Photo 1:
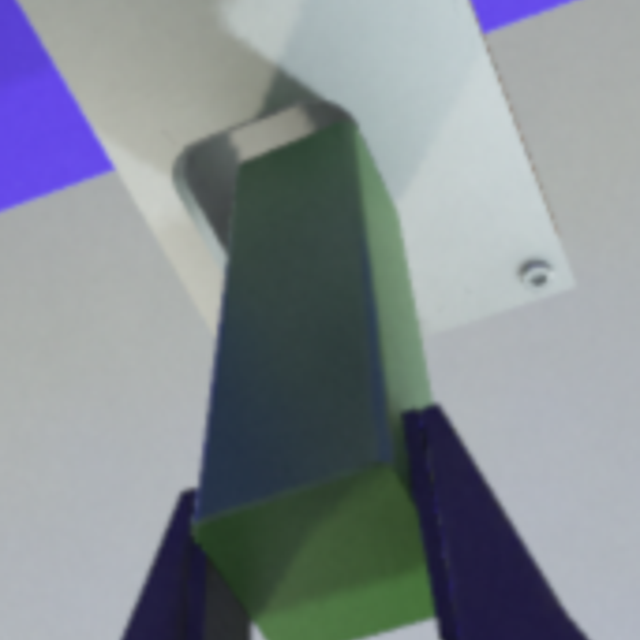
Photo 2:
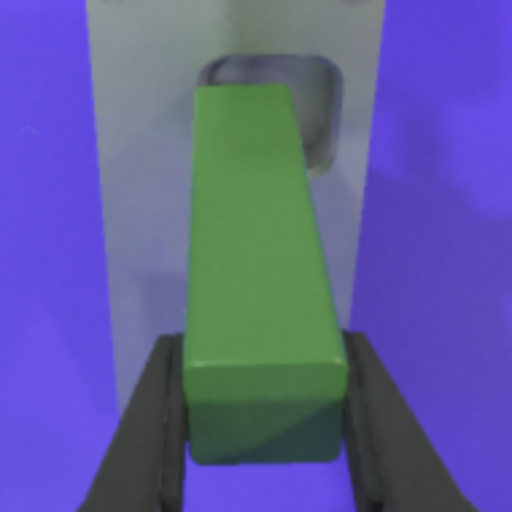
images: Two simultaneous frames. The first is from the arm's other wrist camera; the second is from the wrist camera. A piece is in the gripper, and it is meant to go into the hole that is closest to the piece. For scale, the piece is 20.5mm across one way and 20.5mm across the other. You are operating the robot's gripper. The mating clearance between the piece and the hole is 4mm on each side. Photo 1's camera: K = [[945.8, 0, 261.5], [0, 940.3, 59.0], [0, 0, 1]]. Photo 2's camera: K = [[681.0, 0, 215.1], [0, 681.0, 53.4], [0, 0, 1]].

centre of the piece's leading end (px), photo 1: (318, 191)
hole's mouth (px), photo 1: (285, 199)
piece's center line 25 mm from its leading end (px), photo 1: (321, 284)
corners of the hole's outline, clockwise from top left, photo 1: (169, 160), (333, 97), (398, 236), (242, 291)
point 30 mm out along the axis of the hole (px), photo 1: (289, 320)
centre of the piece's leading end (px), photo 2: (242, 124)
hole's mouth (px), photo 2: (268, 119)
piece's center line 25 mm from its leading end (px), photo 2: (248, 197)
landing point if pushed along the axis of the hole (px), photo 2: (242, 120)
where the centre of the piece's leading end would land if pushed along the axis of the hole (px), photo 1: (317, 185)

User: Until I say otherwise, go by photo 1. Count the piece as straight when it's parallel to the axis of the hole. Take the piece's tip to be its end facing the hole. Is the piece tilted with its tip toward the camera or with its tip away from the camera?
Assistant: It's tilted 2.0° with its tip away from the camera.

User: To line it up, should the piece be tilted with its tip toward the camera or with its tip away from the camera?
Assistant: Tilt it 2.0° with its tip toward the camera.

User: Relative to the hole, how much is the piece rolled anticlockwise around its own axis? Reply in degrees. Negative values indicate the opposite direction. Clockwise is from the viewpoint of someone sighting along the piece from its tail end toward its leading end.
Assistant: 2.1

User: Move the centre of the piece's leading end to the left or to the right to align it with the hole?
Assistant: left

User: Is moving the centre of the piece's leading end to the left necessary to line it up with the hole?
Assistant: yes

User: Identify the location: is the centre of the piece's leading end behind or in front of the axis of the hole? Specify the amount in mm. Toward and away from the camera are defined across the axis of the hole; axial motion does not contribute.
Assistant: 2 mm in front

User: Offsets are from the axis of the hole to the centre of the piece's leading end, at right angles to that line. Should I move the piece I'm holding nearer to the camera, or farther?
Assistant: I should move it farther.

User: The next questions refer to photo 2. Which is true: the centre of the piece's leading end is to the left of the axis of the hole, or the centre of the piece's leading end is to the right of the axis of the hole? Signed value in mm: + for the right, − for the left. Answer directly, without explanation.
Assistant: -6

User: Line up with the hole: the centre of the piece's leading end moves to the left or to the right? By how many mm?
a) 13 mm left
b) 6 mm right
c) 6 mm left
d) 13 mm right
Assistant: b
